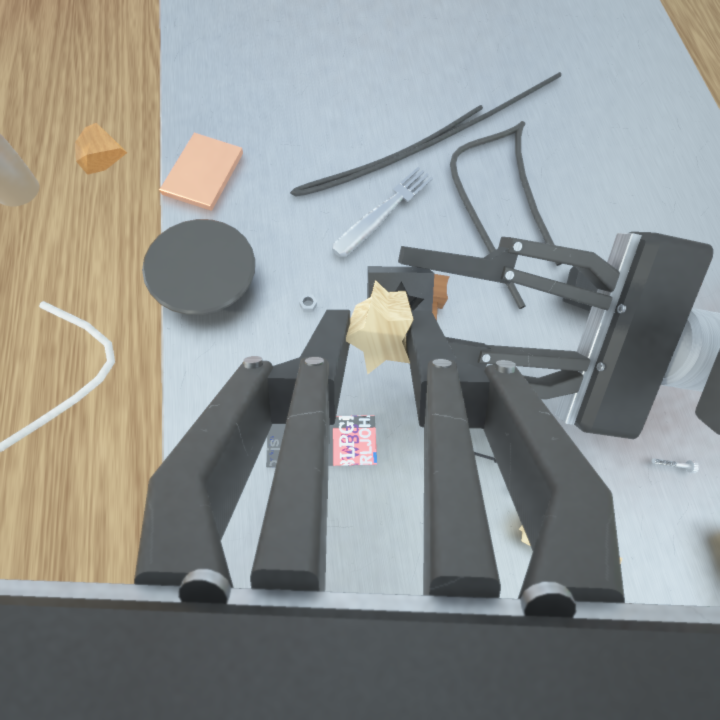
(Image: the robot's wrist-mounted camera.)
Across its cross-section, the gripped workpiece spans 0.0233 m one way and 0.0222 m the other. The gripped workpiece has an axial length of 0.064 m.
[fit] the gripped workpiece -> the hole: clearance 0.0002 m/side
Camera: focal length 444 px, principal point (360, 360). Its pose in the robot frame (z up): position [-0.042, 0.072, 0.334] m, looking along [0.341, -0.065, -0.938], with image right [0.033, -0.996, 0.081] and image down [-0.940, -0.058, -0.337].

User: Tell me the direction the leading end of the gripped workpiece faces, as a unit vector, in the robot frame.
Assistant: [0.60, -0.10, -0.79]
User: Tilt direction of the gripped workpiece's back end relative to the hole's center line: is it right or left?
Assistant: Left
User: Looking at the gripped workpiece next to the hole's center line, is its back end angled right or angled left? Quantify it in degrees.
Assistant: Left, 3.6 deg
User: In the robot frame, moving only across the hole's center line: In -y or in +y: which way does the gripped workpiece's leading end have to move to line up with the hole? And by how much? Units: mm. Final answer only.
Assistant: -y, 10 mm
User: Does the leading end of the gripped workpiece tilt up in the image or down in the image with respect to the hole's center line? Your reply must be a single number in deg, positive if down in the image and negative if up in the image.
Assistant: 0.9
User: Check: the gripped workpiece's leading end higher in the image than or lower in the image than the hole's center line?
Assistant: Higher
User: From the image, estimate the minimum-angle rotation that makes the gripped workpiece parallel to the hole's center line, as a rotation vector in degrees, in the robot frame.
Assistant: [3, -1, 2]
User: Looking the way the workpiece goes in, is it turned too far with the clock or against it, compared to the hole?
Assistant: Against it
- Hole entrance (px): (400, 306)
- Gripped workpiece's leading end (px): (382, 306)
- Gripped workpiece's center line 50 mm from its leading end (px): (381, 330)
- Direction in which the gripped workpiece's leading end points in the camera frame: [0.06, -0.29, 0.96]
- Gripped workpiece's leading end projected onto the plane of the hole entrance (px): (380, 298)
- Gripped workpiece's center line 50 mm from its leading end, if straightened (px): (390, 333)
